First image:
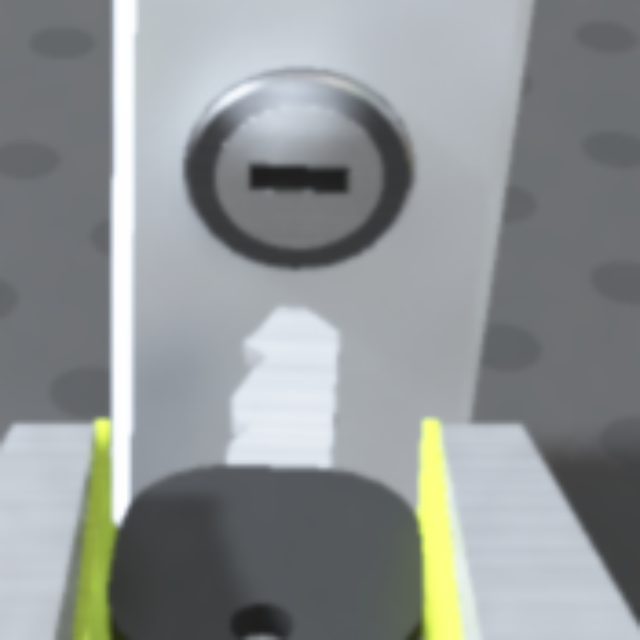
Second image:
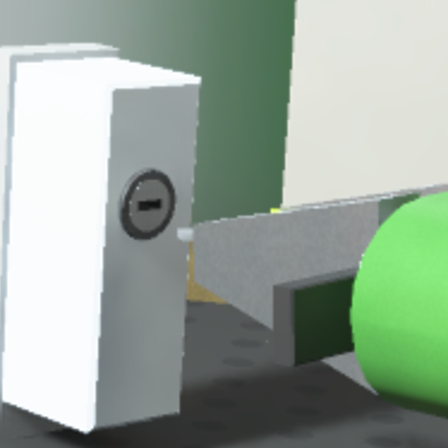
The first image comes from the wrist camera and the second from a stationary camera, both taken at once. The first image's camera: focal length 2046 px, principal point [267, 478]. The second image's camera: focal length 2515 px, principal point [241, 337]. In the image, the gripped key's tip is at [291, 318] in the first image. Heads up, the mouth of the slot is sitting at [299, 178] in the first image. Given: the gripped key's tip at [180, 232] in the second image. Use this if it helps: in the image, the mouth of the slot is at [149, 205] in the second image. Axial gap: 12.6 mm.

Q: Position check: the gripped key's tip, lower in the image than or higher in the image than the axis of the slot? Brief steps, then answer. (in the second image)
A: Tip at [180, 232], slot at [149, 205]
Gap along the axis ≈ 12.6 mm
Pushed straight in, it lands at [147, 222]
Its miss has a component of 17.6 px toward the bottom of the picture
Scale that way ≈ 3.98 px/mm
Offset = 17.6 / 3.98 = 4.4 mm
Answer: Lower
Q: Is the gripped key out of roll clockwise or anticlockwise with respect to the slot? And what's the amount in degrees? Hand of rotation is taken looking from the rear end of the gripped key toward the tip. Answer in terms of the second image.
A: Anticlockwise, 3°
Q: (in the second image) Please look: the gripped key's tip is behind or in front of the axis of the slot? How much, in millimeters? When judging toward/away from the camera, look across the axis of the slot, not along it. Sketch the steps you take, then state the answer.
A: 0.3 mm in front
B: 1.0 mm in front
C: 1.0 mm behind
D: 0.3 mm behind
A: The second image: tip at [180, 232], slot at [149, 205]
The first image: tip at [291, 318], slot at [299, 178]
Let g be the gap along the axis, d the offset away from the second image's camera, and s the offset downward in the second image
s ≈ 4.4 mm
In the second image it looks 9.3 mm out along the axis: 0.68 g + 0.73 d = 9.3
In the first image it looks -0.7 mm across the axis (right is positive): 0.93 d - 0.36 s = -0.7
Solving: g = 12.7 mm, d = 1.0 mm
Answer: C
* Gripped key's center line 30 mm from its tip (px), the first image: [268, 574]
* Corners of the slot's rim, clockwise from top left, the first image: [249, 162], [350, 167], [348, 194], [248, 189]
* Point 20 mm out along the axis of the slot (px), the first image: [301, 329]
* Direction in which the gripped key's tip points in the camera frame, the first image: [0.06, -0.61, 0.79]
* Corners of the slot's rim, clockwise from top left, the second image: [137, 201], [161, 198], [161, 208], [137, 211]
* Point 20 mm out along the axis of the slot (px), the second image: [203, 220]
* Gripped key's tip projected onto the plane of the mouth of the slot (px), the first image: [290, 225]
